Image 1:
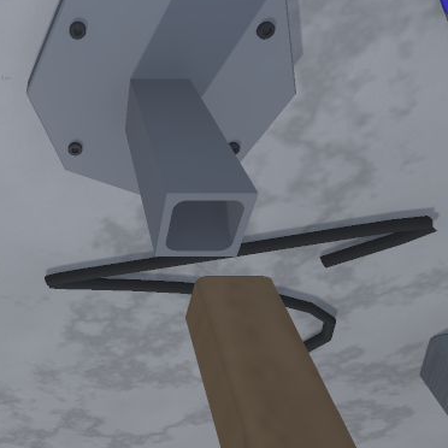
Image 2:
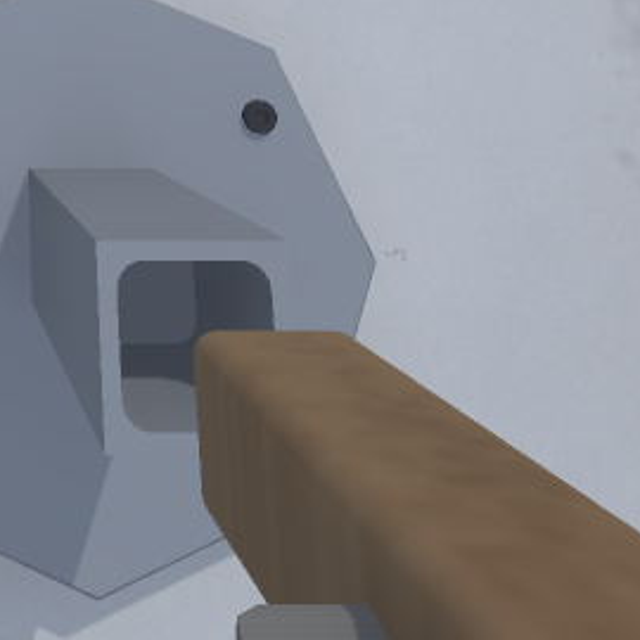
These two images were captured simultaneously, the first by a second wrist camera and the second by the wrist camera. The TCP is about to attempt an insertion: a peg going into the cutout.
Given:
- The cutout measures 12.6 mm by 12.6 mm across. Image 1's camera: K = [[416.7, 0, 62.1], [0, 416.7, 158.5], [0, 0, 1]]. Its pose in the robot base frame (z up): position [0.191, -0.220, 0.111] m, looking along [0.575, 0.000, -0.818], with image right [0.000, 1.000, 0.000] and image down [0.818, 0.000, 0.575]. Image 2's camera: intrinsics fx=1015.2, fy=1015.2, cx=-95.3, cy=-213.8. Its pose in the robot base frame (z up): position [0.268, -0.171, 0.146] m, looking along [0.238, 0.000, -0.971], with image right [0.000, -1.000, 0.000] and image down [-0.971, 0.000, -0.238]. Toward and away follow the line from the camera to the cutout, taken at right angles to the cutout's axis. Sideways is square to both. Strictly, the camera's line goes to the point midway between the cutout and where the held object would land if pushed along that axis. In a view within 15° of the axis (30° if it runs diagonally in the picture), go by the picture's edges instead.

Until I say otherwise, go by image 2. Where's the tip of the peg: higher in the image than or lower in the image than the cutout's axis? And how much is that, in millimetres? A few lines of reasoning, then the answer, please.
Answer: Leading end at [280, 422], cutout at [197, 344]
Gap along the axis ≈ 15.6 mm
Pushed straight in, it lands at [210, 350]
Its miss has a component of 5.6 px down in the image
Scale that way ≈ 13.74 px/mm
Offset = 5.6 / 13.74 = 0.4 mm
Answer: 0.4 mm lower

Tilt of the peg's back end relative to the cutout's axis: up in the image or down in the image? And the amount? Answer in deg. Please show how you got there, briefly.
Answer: Leading end at [280, 422]
20 mm back along its center line: [435, 582]
If it were straight, that would be at [435, 582]
The difference has a component of 0.0 px down in the image
At about 25.15 px/mm, that's 0.0 / 25.15 = 0.0 mm
Its back end leans asin(0.0 / 20) = 0° that way
Answer: 0 degrees

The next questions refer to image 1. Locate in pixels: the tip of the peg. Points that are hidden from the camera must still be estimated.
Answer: [226, 298]

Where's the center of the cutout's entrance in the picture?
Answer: [203, 226]

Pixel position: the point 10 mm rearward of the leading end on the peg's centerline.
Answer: [250, 363]

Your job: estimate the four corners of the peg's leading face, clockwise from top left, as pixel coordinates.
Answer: [196, 274], [273, 274], [253, 320], [183, 320]

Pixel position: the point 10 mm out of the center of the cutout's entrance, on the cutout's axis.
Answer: [220, 270]

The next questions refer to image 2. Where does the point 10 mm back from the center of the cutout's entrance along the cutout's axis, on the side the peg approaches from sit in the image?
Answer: [237, 386]

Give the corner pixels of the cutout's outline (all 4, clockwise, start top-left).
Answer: [115, 260], [269, 260], [282, 432], [123, 432]

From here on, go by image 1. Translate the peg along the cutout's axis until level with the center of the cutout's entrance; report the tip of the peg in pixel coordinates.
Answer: [198, 225]
